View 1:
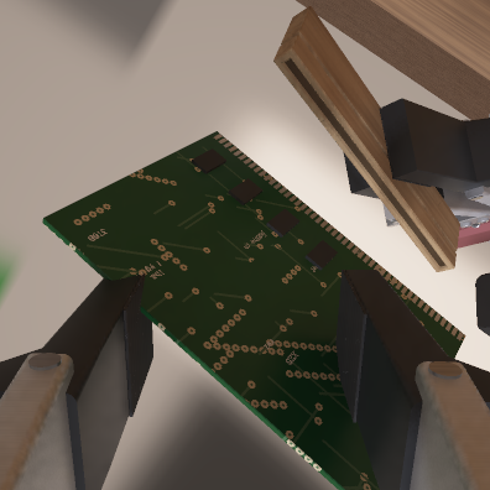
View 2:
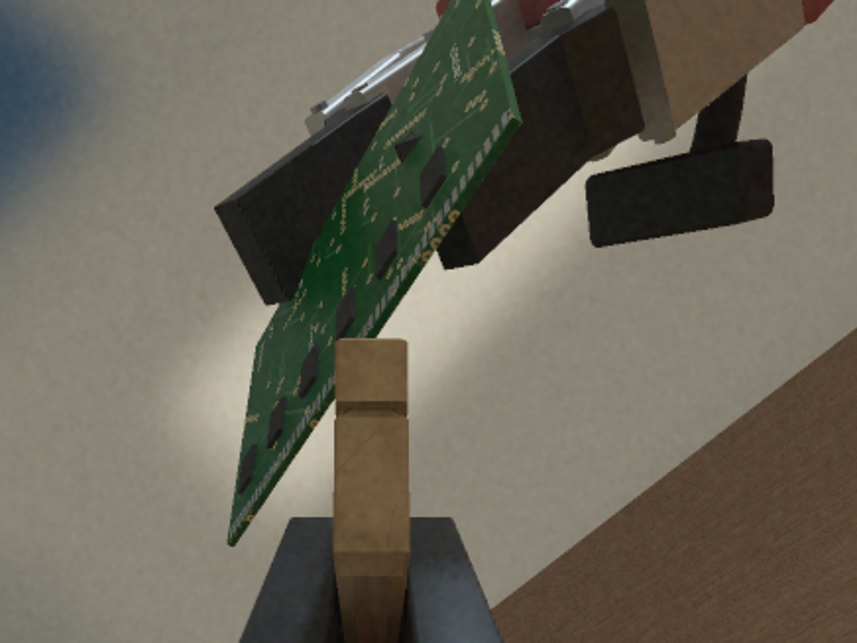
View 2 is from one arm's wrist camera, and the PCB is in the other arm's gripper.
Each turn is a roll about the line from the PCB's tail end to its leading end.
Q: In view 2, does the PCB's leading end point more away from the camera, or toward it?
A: toward
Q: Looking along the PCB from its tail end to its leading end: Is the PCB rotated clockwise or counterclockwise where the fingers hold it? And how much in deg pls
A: 27° clockwise
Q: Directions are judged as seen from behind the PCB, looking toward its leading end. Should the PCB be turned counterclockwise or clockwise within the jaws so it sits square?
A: counterclockwise
